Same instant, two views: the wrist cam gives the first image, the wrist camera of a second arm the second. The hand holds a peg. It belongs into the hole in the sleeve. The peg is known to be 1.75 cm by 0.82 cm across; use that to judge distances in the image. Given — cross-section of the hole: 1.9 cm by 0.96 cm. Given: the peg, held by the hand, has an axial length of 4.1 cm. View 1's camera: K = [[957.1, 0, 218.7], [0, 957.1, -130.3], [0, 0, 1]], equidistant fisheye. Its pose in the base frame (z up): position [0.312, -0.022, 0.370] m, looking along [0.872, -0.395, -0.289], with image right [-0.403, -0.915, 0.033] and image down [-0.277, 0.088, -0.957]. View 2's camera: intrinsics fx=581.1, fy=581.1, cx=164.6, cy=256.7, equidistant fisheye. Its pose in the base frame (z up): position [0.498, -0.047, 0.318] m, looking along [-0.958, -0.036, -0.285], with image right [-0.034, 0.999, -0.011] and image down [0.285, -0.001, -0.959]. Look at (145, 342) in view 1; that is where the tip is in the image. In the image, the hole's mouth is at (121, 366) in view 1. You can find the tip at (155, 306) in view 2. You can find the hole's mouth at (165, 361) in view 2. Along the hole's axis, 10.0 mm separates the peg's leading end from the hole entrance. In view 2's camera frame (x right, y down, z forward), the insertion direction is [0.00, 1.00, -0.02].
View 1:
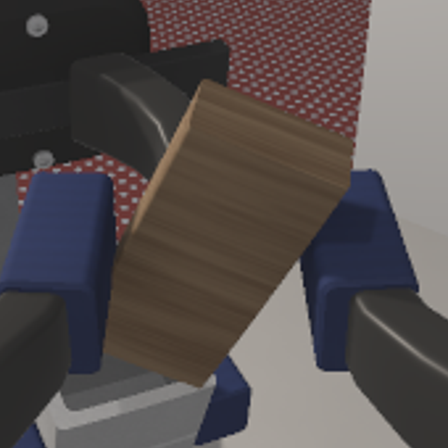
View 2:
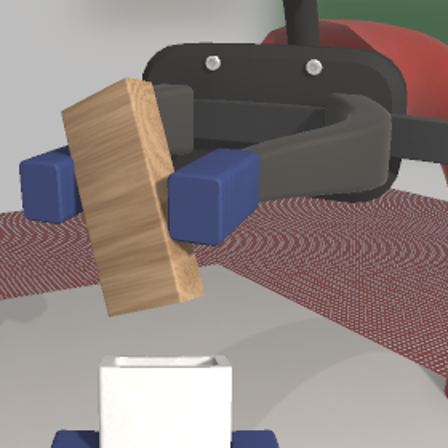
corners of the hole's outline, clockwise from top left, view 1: (45, 354), (171, 320), (198, 375), (68, 413)
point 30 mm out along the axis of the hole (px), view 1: (142, 250)
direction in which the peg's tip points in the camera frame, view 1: [-0.37, 0.82, 0.43]
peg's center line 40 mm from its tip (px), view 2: (106, 103)
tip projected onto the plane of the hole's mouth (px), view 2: (156, 359)
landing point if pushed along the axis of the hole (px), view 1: (138, 374)
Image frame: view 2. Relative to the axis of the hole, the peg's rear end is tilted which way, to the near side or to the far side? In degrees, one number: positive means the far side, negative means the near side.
1
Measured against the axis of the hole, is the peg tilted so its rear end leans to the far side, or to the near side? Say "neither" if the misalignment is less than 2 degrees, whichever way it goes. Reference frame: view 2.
neither
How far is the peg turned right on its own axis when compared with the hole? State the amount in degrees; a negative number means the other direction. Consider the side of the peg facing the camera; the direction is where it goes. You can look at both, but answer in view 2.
-36
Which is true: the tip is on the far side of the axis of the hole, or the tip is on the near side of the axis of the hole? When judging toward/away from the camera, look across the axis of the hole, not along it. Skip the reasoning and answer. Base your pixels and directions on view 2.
far side
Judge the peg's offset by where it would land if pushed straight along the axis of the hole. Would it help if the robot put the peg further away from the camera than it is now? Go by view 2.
No
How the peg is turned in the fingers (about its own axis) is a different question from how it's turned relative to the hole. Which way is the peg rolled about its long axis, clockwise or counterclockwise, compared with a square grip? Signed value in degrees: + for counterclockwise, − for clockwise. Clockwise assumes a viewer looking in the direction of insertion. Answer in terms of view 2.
-11
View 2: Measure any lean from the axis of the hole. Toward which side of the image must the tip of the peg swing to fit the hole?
Left
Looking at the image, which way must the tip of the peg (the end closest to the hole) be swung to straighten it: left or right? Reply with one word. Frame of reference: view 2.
left
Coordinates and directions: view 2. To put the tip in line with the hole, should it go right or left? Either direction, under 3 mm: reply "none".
none
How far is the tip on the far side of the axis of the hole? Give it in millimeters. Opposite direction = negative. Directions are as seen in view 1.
-0.9
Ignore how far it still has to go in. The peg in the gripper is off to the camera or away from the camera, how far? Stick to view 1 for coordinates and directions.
To the camera, 0.9 mm.
